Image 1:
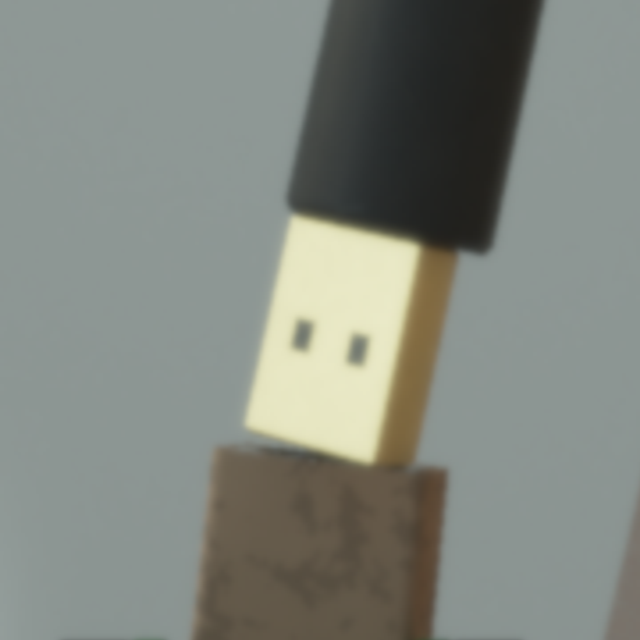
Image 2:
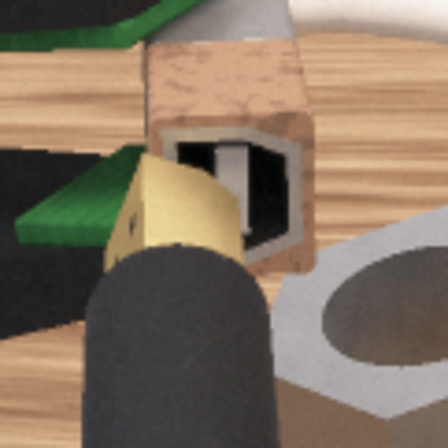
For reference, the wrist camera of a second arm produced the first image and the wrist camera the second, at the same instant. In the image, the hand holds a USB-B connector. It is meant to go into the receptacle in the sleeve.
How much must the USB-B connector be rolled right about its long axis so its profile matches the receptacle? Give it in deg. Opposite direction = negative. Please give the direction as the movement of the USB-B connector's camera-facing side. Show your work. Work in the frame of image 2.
Across its tip, its midline runs from (124, 199) to (225, 229)
Matched to the receptacle, that would run from (121, 215) to (228, 213)
So it's rolled about 20° right
Answer: -20
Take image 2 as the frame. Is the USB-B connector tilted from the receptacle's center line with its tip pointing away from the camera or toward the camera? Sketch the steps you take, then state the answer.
If it were straight, the USB-B connector would be seen about 26° from end-on
It's seen about 32° from end-on
Its rear end leans 32 - 26 = 6° away from the camera, so its tip points toward the camera
Answer: Toward
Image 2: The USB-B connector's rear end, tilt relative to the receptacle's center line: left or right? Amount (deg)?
Left, 2 deg
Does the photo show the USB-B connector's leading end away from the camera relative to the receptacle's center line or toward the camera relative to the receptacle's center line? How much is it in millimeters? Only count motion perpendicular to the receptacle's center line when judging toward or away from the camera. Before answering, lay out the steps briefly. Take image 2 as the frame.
Image 2: tip at (174, 214), receptacle at (233, 196)
Image 1: tip at (339, 451), receptacle at (334, 458)
Let g be the gap along the axis, d the offset away from image 2's camera, and s the offset to the right in image 2
s ≈ -4.1 mm
In image 2 it looks 0.7 mm out along the axis: 0.43 g + 0.9 d + 0.02 s = 0.7
In image 1 it looks 0.4 mm out along the axis: 1.0 g + 0.05 s = 0.4
Solving: g = 0.6 mm, d = 0.6 mm
Answer: Away, 0.6 mm
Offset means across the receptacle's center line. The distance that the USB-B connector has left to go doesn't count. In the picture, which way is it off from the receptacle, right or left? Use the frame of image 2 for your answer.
left
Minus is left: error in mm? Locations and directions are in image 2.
-4.1 mm
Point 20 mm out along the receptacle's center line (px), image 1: (372, 103)
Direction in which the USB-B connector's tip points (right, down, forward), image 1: [-0.22, 0.96, -0.17]
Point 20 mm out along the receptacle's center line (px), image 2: (251, 339)
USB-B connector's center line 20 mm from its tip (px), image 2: (179, 394)
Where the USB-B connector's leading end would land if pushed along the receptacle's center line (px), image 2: (174, 210)
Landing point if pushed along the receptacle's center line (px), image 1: (338, 462)
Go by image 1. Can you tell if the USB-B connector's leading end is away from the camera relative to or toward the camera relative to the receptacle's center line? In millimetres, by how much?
Toward, 4.1 mm
